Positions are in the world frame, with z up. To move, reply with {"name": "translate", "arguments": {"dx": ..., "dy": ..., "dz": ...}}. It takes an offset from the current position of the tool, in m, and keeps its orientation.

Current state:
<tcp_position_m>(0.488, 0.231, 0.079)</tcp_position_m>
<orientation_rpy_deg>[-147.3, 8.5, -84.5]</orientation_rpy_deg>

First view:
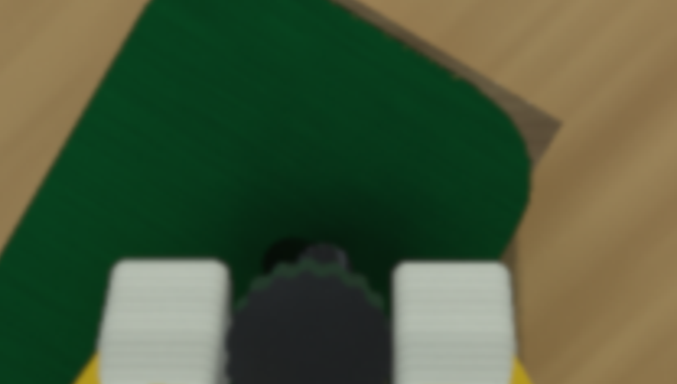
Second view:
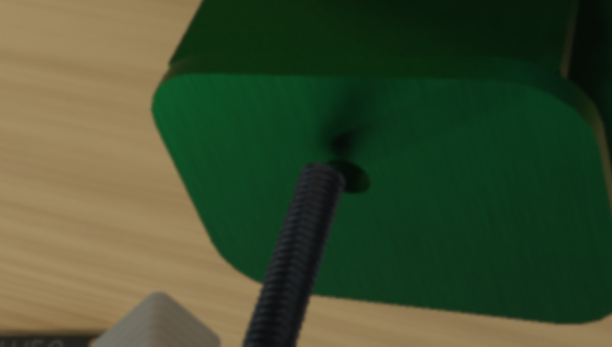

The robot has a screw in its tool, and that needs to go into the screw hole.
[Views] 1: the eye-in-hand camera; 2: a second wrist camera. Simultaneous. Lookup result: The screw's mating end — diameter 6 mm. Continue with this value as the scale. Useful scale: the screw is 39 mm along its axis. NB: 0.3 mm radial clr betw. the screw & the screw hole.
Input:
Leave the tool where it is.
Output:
{"name": "translate", "arguments": {"dx": 0.000, "dy": 0.000, "dz": 0.000}}
